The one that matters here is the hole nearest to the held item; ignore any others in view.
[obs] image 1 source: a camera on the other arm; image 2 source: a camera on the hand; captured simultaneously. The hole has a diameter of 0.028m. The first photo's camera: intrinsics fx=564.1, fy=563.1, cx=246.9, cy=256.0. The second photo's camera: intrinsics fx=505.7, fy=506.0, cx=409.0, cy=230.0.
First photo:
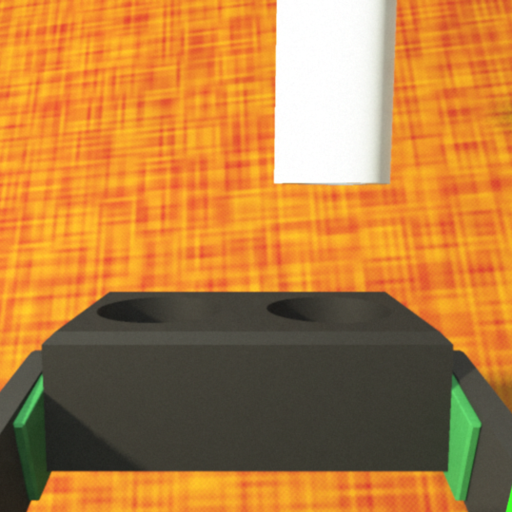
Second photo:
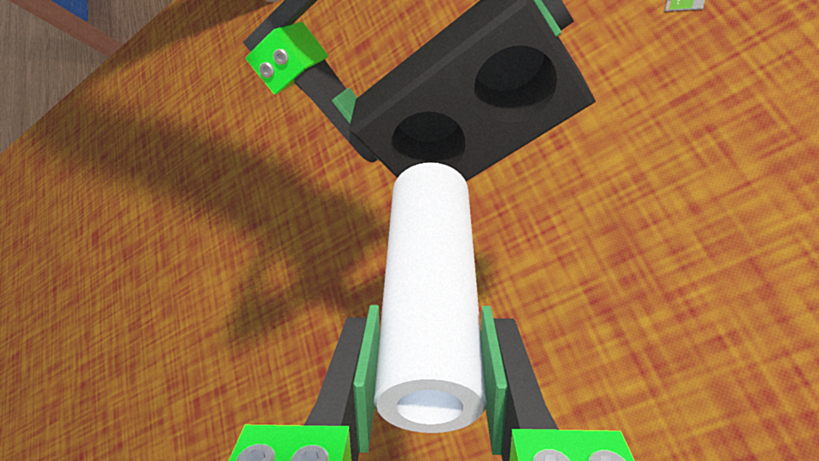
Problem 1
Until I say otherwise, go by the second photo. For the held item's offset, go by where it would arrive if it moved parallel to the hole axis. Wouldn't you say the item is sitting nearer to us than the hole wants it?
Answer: No

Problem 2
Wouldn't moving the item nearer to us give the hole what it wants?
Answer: Yes

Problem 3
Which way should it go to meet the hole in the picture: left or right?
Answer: Left

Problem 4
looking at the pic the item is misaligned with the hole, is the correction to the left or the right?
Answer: to the left
